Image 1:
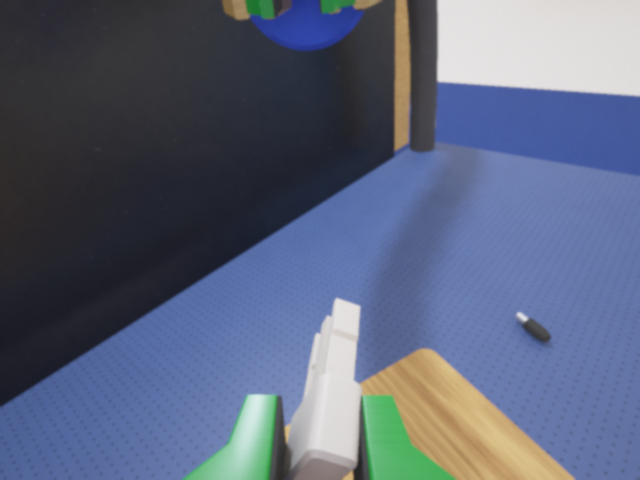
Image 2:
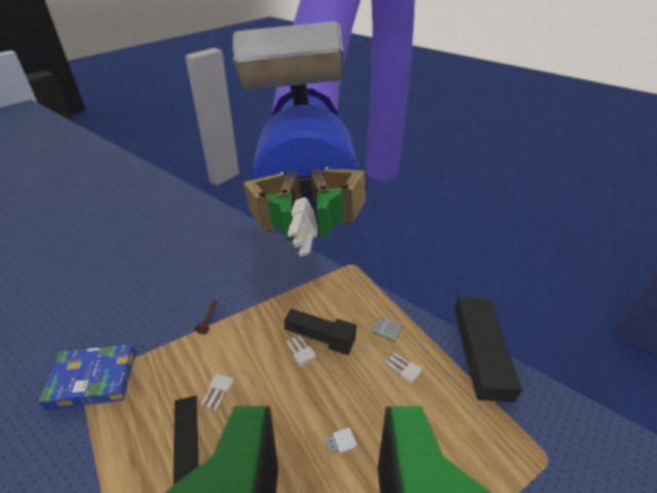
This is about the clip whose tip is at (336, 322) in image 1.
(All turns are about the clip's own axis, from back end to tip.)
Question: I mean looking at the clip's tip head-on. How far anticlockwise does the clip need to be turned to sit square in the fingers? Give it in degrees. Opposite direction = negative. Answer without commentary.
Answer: -19

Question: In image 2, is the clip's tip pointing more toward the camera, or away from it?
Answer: toward
